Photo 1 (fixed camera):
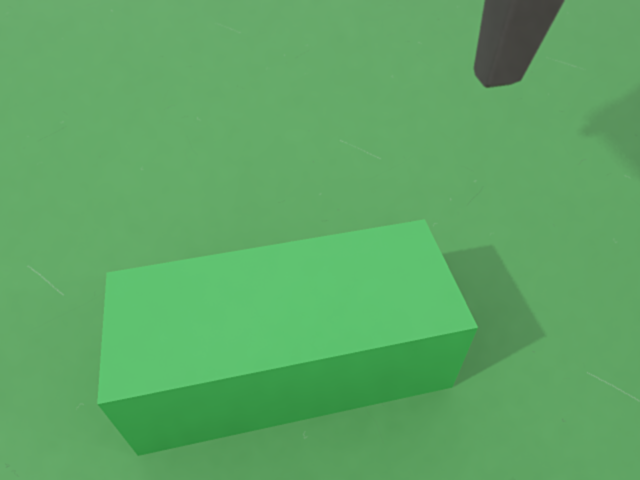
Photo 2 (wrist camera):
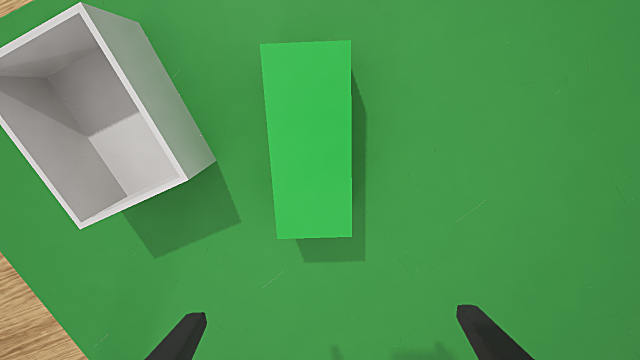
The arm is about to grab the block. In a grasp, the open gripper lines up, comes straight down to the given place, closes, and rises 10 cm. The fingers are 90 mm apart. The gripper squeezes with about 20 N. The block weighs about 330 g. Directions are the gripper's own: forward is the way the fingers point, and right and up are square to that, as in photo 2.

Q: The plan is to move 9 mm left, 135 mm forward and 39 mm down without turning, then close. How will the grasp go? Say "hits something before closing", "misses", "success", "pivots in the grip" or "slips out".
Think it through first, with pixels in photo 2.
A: Open fingertips: [262, 236] and [370, 233]
Their height above the table: 24 mm
Way in: clear.
Between the pads: nothing. They close 7 mm to the side of it.
Answer: misses

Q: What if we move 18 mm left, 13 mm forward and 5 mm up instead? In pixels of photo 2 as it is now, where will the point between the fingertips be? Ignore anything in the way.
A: [284, 281]

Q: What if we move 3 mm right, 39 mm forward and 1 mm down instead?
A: [334, 256]

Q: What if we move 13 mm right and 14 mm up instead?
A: [367, 279]
